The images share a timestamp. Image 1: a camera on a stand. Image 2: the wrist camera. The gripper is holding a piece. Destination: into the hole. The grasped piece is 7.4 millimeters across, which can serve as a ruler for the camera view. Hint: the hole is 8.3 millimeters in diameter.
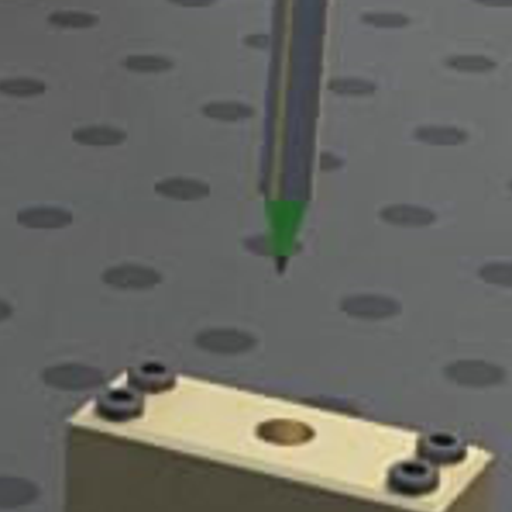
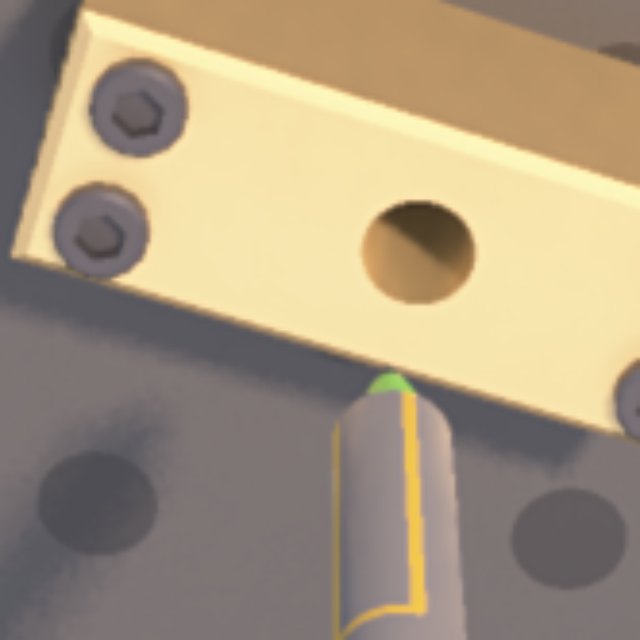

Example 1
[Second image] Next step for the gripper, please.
Tilt the piece's back end 3° further from the camera, pivoting on its leading end. Shift the piece 2 mm to the right and 1 mm further from the camera. Then push it straight in.
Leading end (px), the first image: (280, 272)
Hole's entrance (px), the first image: (284, 432)
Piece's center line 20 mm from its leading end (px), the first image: (291, 126)
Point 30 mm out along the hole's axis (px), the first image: (297, 222)
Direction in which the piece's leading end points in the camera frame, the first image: [-0.05, 0.91, 0.41]
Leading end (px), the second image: (389, 371)
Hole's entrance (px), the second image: (418, 253)
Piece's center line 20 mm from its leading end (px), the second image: (394, 506)
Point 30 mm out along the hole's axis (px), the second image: (420, 447)
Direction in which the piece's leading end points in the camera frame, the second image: [-0.09, -0.47, 0.88]
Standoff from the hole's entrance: 22 mm
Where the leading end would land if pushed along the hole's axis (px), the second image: (391, 233)
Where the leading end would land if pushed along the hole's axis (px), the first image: (271, 425)
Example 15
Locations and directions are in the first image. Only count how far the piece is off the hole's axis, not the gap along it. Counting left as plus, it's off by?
2 mm
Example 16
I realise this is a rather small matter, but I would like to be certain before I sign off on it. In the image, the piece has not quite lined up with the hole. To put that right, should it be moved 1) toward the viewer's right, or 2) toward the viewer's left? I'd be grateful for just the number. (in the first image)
1
